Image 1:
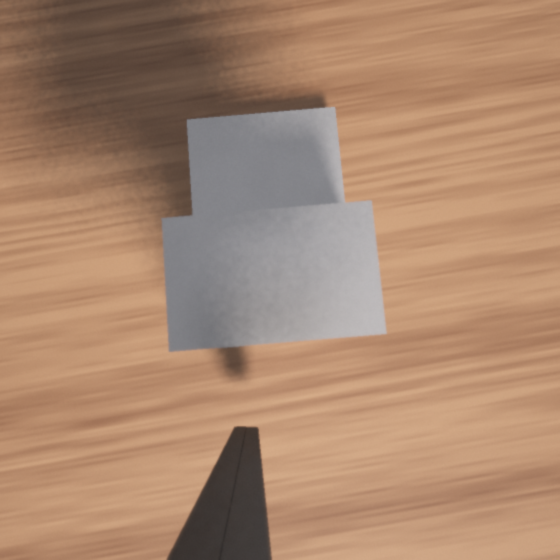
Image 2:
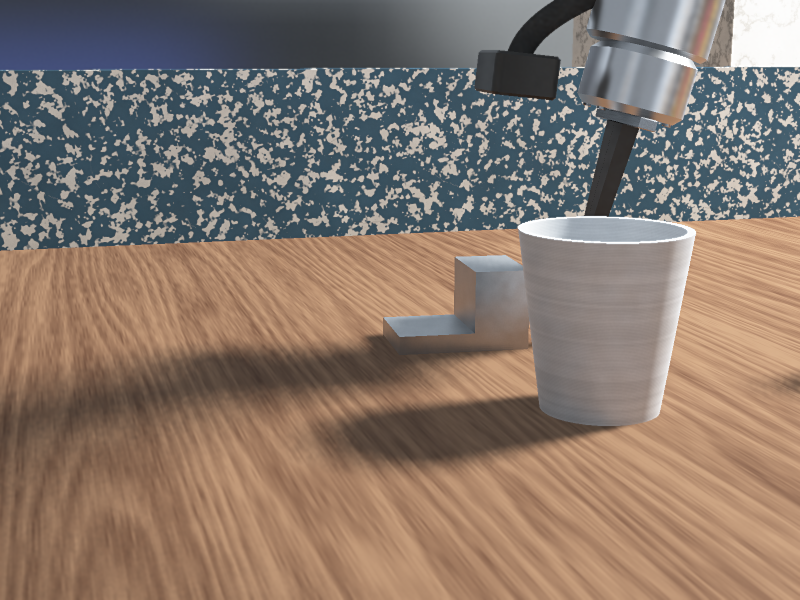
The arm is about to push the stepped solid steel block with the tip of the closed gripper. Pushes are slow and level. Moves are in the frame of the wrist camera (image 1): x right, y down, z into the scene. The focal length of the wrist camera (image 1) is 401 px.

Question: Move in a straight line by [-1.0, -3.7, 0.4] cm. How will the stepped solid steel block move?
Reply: It slides, and turns clockwise by about 15° (seen from above).

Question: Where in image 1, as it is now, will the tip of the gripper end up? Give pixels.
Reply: [215, 305]

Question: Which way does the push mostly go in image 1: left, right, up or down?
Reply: up

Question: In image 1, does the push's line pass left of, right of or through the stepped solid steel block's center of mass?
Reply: Left of it

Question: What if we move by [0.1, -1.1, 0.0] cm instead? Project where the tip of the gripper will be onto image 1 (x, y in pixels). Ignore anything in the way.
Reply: [249, 394]

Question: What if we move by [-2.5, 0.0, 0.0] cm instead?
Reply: [158, 434]
